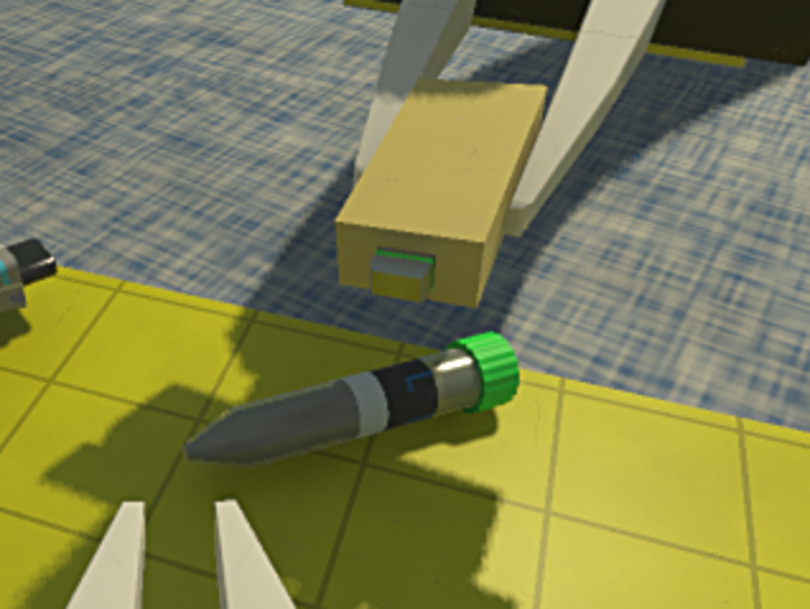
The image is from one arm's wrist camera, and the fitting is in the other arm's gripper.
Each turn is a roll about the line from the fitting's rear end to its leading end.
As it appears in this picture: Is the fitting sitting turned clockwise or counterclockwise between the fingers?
counterclockwise
